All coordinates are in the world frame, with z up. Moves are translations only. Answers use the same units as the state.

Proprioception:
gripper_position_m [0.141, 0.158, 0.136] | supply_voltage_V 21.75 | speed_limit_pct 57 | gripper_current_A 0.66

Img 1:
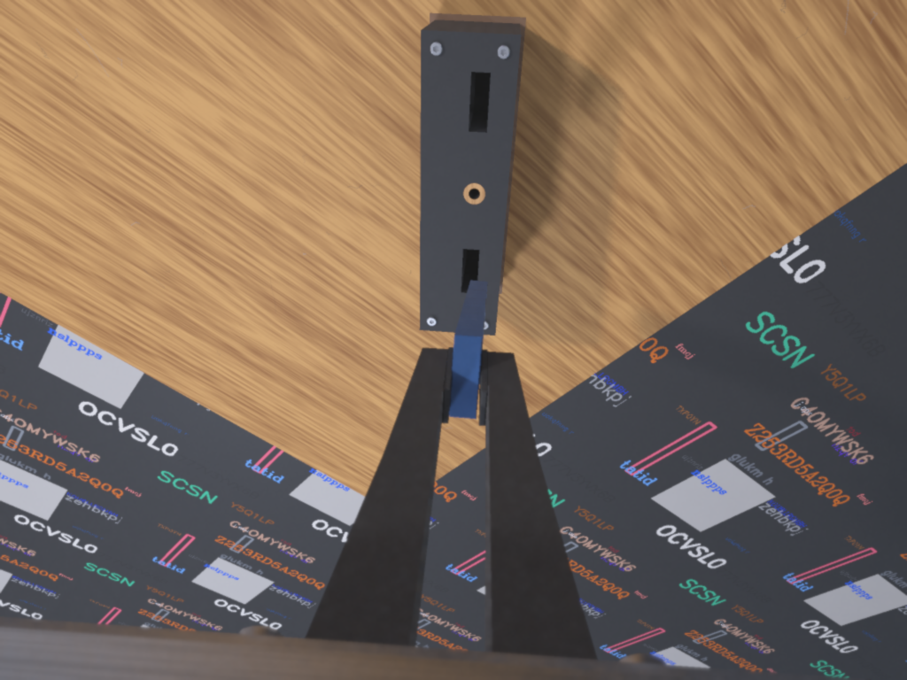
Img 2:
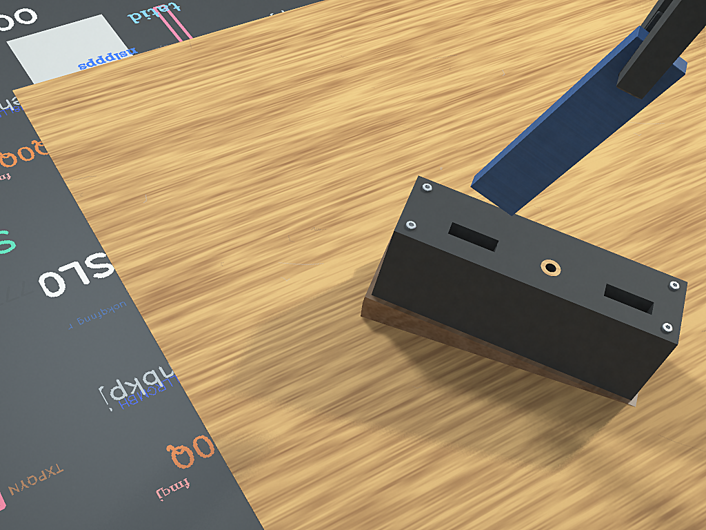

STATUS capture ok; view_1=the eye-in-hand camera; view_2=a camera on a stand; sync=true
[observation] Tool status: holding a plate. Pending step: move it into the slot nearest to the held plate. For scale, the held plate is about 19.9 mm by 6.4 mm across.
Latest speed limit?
57%

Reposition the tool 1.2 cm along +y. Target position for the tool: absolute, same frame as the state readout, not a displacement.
[0.141, 0.170, 0.136]
